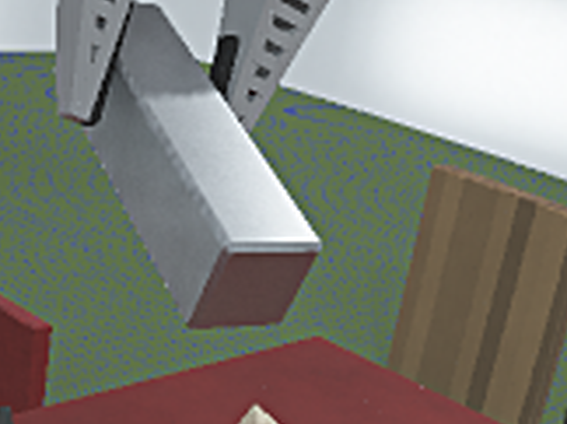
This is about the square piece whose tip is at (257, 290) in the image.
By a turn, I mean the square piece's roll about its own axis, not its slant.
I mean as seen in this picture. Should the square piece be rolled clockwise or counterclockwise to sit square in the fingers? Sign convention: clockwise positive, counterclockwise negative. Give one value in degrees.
+18
